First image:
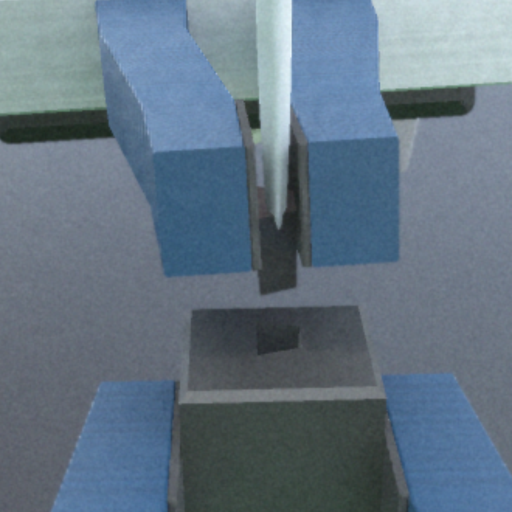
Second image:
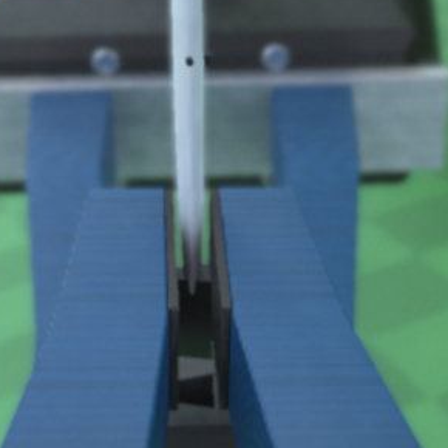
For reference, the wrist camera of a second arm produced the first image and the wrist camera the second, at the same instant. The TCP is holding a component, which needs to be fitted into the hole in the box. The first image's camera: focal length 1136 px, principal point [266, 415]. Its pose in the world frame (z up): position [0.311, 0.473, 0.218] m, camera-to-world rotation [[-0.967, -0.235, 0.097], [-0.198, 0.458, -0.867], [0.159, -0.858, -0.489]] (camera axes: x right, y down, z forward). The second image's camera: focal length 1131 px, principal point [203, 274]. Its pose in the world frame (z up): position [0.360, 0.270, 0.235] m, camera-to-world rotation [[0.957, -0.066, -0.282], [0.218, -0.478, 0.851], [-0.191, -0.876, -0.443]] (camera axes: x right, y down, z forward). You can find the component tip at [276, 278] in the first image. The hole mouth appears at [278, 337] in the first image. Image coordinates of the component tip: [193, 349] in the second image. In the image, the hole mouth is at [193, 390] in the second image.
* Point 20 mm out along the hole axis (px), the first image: [277, 145]
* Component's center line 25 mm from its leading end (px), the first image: [273, 30]
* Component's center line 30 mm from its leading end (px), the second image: [188, 65]
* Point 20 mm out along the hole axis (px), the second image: [188, 223]
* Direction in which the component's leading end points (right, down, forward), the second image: [0.01, 0.95, 0.30]
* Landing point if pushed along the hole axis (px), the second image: [195, 397]
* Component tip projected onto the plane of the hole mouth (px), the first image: [276, 331]

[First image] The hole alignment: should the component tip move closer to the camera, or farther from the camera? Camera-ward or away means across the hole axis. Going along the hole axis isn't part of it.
Closer

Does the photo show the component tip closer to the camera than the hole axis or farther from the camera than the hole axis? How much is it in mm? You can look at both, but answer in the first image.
Farther, 1 mm

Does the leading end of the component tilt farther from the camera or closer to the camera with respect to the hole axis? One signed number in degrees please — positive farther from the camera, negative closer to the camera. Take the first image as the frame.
+8

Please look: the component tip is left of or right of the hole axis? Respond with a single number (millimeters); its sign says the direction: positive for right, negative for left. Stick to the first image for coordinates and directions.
0

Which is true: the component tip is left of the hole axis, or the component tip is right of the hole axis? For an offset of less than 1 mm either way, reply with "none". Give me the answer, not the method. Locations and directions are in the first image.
none

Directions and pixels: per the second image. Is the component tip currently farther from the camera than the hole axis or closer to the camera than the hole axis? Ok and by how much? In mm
Closer, 1 mm

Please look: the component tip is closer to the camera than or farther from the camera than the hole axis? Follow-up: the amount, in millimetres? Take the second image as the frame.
Closer, 1 mm
